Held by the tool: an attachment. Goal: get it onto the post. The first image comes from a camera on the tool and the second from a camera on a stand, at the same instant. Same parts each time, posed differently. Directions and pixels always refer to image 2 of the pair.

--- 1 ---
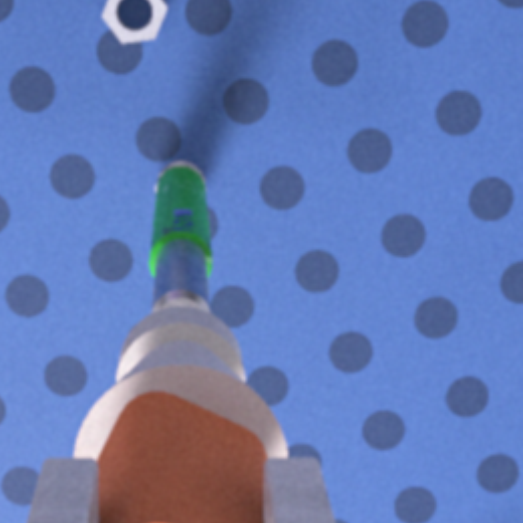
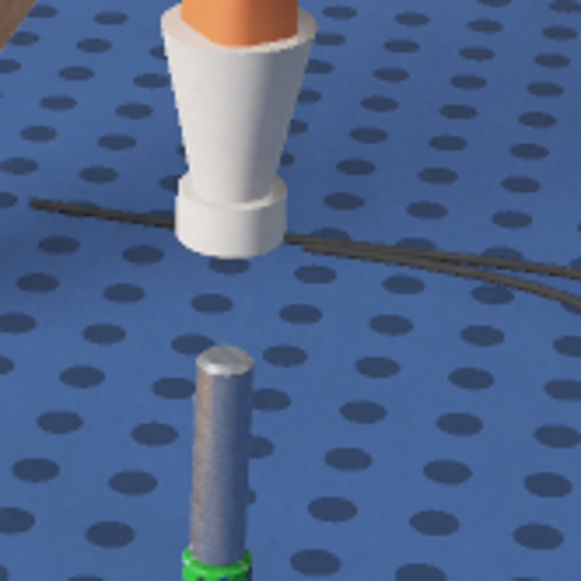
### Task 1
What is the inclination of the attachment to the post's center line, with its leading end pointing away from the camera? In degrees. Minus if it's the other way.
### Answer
0.0
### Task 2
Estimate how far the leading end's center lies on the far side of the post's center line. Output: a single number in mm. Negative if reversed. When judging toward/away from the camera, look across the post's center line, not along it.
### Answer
0.0
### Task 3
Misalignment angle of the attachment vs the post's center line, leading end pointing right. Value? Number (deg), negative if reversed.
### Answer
0.0
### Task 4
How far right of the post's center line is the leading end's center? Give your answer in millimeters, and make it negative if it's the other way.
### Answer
0.0

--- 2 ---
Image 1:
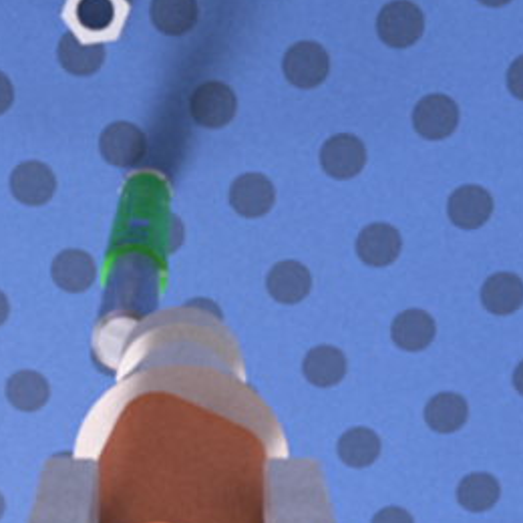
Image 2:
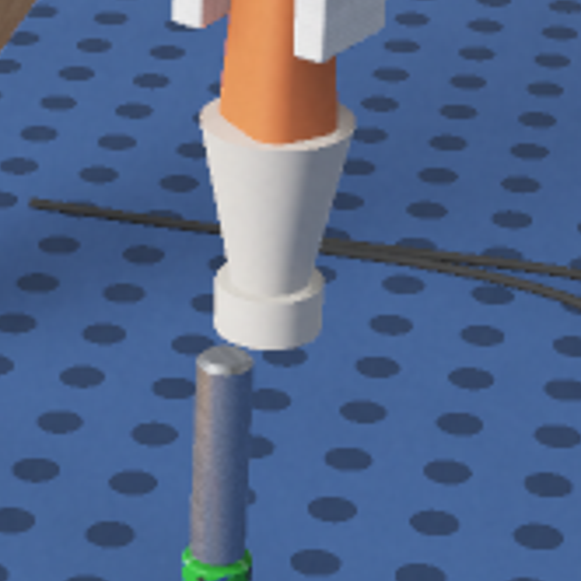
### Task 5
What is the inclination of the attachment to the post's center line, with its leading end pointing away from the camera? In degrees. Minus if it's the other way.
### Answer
0.0
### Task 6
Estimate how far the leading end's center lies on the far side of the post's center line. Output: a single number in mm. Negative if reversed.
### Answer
-6.1
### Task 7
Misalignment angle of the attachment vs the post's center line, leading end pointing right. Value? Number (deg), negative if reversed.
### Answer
0.0
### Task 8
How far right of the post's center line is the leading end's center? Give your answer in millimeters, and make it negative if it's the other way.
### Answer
7.9

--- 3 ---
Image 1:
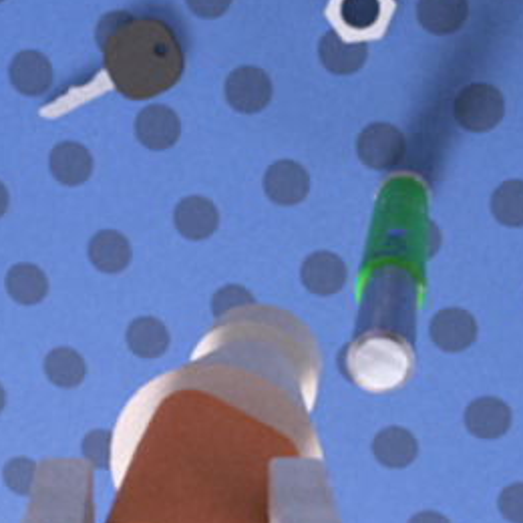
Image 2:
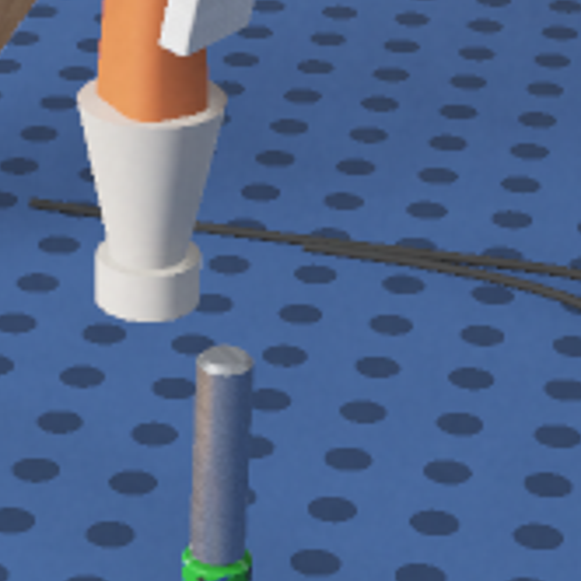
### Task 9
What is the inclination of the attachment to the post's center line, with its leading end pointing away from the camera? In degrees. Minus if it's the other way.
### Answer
-0.1
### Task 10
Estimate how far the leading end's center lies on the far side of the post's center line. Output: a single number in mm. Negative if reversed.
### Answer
11.7
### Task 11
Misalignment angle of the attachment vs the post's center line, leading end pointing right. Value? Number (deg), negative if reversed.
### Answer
0.1
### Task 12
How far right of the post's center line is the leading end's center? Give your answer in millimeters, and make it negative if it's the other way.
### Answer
-15.6

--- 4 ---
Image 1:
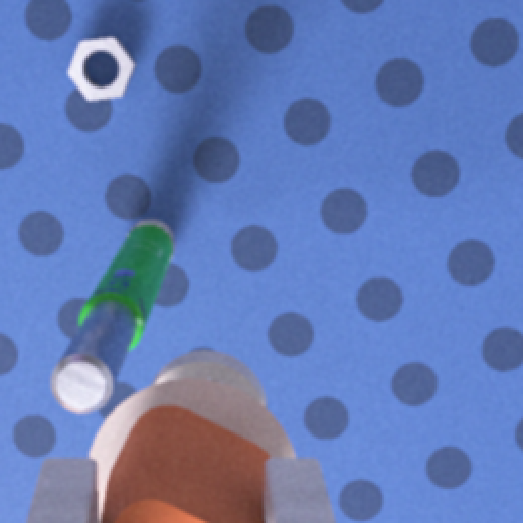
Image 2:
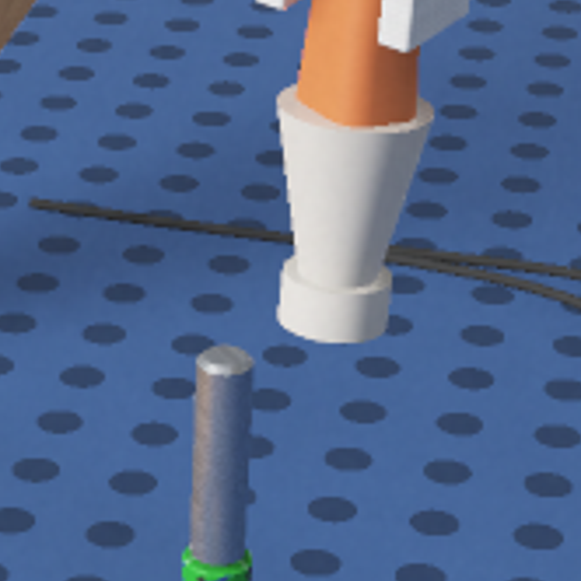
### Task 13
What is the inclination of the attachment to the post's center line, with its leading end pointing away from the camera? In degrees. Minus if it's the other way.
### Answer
-4.0
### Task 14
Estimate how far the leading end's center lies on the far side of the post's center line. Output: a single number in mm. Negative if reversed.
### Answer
-11.8
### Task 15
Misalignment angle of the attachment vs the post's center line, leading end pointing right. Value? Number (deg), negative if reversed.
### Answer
-2.5
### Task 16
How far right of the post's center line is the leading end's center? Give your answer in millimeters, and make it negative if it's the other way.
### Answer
20.0

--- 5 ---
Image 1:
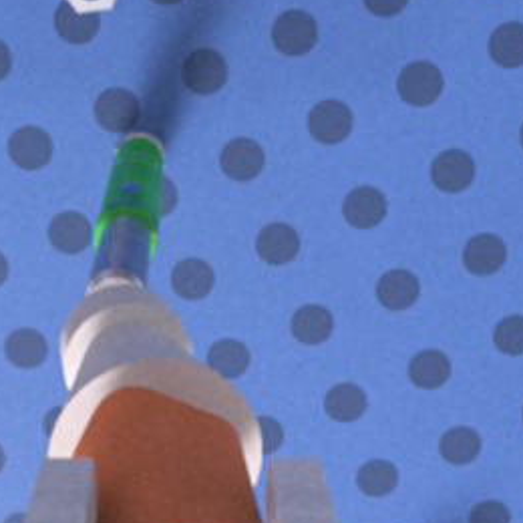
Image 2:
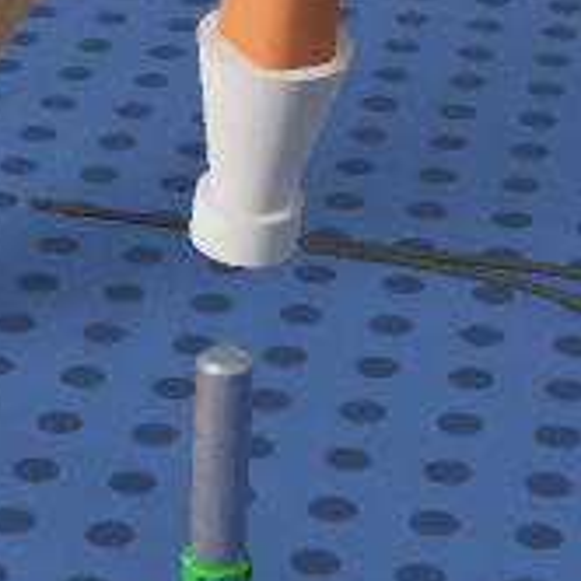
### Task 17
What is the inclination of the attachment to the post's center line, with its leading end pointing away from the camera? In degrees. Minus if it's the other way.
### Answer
6.4
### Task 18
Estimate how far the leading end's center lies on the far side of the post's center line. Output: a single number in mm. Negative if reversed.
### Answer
-0.8
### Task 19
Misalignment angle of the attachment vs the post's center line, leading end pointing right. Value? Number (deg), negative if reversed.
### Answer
-5.8
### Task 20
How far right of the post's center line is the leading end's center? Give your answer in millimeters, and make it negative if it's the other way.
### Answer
2.5

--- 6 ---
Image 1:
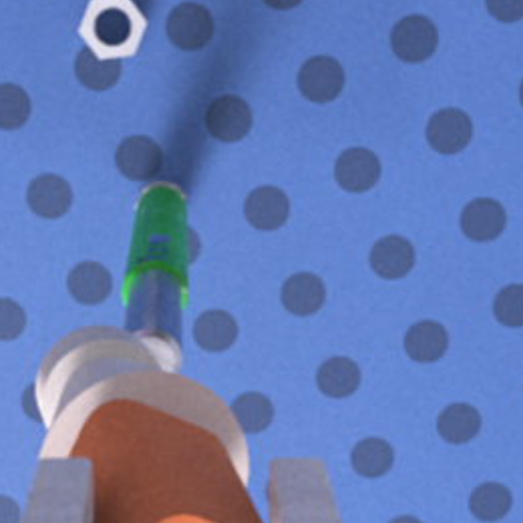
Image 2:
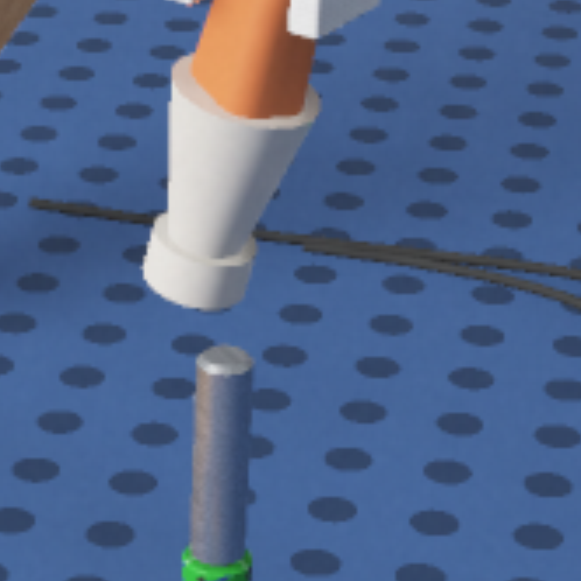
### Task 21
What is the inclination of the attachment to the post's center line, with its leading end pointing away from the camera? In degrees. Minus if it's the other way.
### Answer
4.4
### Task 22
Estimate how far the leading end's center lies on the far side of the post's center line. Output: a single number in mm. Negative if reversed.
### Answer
5.0
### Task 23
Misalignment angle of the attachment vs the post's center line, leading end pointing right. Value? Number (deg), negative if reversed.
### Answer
-11.5
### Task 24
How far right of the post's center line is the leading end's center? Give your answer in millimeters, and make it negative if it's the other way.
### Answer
-6.7
